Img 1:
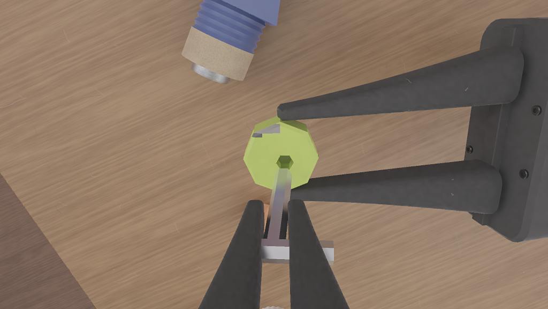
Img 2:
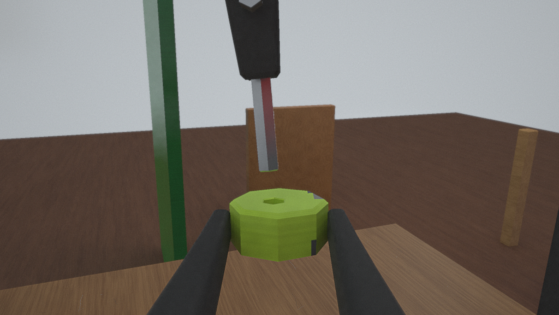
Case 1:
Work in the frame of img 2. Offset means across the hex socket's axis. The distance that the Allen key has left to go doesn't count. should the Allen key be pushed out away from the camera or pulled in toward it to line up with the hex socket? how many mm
pulled in toward the camera, 0.8 mm
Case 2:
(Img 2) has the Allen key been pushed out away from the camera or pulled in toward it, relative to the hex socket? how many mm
pushed out away from the camera, 0.8 mm
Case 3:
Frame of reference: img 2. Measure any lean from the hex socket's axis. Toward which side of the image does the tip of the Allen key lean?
Right
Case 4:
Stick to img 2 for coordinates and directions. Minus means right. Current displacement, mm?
1.4 mm
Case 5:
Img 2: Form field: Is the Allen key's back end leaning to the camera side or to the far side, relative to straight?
The back end leans 4° to the far side.
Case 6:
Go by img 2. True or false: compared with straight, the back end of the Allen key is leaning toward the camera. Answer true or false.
false
